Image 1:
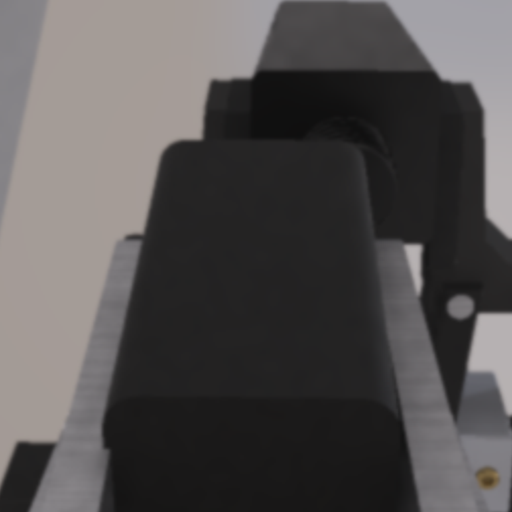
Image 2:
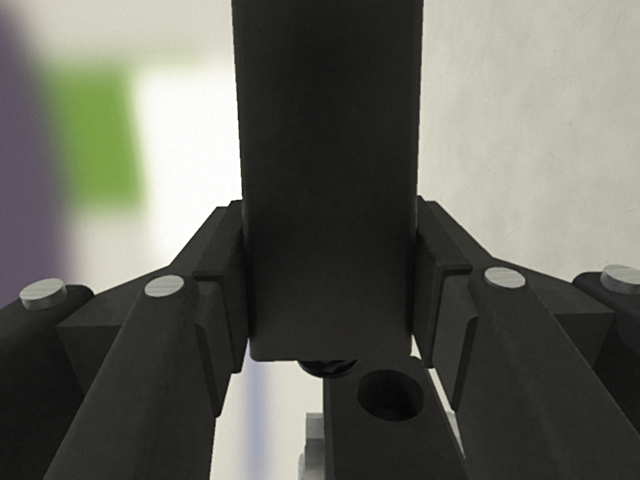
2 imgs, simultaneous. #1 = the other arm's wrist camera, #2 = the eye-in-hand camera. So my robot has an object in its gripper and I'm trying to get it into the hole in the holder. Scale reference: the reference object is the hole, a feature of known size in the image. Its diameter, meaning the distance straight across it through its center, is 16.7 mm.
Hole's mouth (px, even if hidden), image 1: (248, 230)
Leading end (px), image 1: (347, 190)
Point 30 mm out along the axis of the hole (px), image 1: (253, 144)
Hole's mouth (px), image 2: (389, 393)
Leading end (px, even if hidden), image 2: (328, 354)
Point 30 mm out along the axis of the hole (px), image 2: (397, 285)
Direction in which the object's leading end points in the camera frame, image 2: [0.02, 0.89, 0.45]
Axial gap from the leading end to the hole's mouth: 11.3 mm
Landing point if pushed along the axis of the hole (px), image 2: (328, 391)
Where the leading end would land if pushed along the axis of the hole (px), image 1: (351, 225)
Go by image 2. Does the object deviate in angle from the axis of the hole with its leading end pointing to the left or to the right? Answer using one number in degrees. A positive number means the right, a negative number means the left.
0
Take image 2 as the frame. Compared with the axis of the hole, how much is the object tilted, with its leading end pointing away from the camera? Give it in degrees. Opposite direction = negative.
5
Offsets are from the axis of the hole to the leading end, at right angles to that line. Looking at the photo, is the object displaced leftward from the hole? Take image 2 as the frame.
Yes
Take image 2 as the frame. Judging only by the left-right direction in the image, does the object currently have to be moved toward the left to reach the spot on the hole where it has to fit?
No
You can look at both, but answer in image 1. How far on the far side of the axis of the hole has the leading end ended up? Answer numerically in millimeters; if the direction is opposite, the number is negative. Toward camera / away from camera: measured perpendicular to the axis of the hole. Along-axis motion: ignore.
-0.4
